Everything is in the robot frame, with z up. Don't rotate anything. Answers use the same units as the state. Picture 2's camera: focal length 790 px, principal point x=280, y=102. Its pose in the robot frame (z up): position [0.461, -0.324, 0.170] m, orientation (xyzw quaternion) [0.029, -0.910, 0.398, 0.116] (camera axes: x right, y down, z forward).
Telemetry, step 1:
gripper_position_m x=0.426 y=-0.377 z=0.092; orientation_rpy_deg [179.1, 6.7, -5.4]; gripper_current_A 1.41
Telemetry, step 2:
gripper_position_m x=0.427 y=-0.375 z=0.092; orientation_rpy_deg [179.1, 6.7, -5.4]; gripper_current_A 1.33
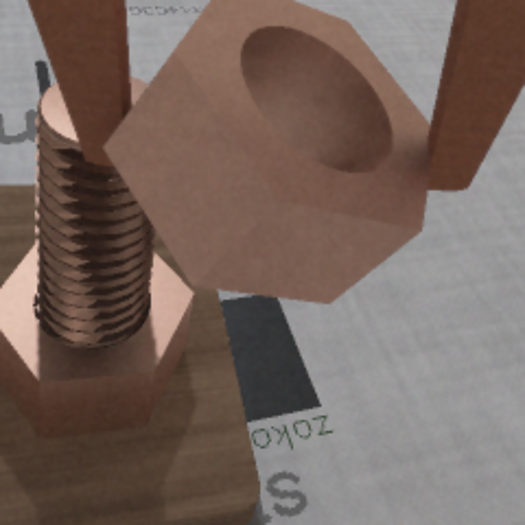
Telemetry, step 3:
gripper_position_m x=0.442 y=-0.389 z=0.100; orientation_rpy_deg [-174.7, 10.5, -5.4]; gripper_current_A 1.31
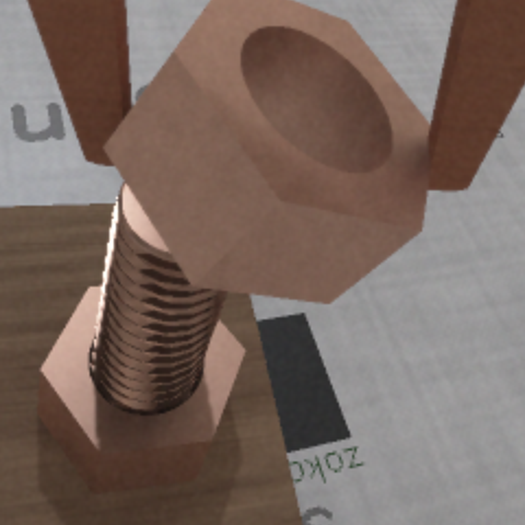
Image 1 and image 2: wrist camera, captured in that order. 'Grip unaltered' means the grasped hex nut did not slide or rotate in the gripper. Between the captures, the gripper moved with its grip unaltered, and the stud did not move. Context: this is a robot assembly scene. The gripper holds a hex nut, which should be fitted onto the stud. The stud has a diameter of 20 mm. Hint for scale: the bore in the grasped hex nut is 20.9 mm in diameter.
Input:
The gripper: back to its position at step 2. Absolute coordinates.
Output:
x=0.427 y=-0.375 z=0.092
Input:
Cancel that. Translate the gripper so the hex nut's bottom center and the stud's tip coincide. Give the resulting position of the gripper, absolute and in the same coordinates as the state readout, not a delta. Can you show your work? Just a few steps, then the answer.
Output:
Now at x=0.442 y=-0.389 z=0.100
Move by x=0.005 y=-0.008 z=-0.015
x: 0.442 + 0.005 = 0.447
y: -0.389 - 0.008 = -0.397
z: 0.100 - 0.015 = 0.085
Final answer: x=0.447 y=-0.397 z=0.085
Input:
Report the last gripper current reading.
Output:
1.31 A
